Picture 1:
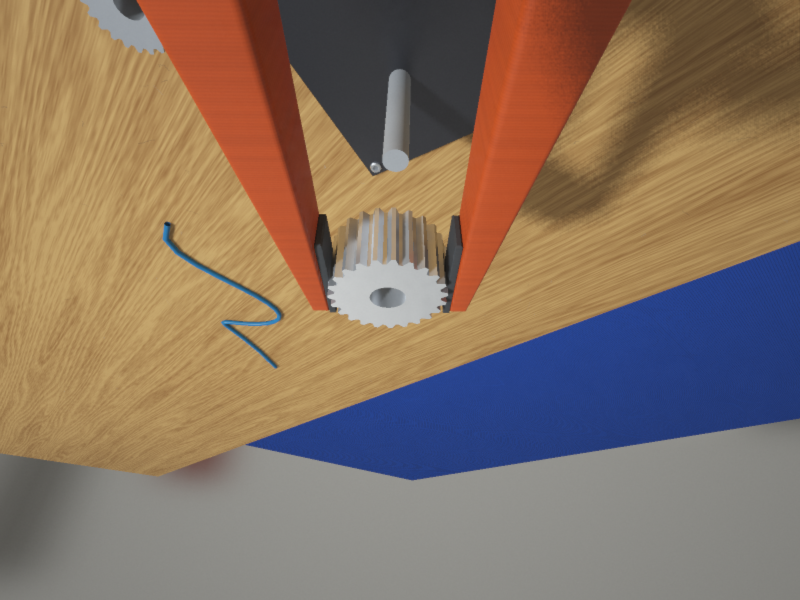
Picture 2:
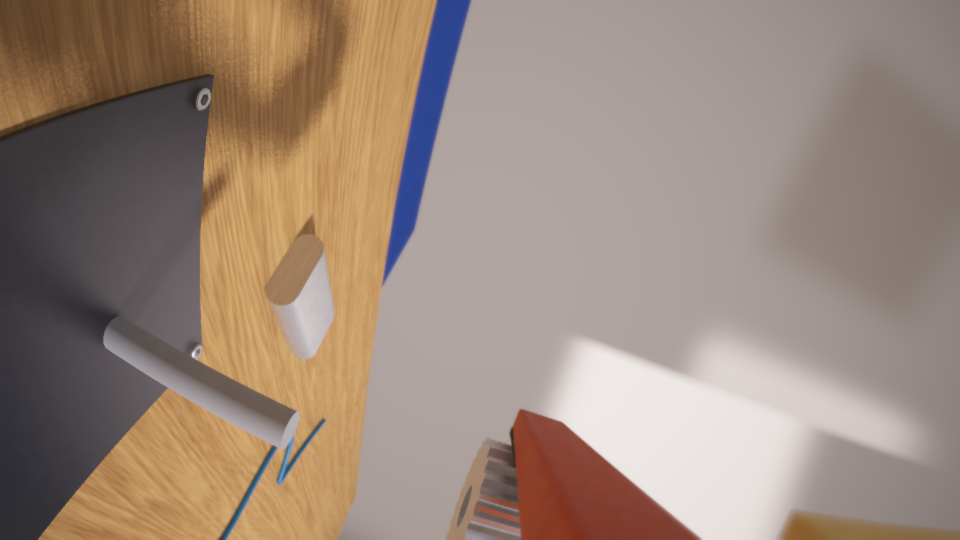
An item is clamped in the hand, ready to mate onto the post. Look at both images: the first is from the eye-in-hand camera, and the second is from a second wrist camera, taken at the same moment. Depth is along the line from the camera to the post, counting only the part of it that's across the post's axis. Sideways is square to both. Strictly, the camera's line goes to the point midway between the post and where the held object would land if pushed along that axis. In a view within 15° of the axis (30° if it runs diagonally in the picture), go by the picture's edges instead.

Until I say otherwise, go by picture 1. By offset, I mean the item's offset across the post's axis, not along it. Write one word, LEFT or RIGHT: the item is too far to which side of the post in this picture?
LEFT
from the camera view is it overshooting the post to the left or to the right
to the left
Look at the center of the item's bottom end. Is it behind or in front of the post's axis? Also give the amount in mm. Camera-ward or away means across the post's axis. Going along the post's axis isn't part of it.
1.0 mm in front
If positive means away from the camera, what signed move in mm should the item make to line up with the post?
+1.0 mm
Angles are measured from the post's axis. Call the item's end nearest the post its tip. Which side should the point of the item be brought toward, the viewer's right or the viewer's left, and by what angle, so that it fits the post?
The viewer's right, 2°
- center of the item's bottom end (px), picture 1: (388, 248)
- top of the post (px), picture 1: (395, 160)
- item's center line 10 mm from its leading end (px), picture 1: (388, 273)
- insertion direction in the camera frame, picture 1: [0.03, -0.83, 0.55]
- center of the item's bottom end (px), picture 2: (464, 506)
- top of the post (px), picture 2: (290, 430)
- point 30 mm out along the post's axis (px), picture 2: (405, 480)
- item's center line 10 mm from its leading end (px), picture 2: (504, 518)
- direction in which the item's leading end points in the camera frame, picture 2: [-0.94, -0.34, 0.00]
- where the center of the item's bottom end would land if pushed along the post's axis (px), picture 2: (288, 434)
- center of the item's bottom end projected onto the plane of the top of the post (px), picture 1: (393, 158)
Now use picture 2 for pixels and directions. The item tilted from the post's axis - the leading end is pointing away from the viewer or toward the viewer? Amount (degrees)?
1° away
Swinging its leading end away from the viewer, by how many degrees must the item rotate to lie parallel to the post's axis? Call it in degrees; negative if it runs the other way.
-1
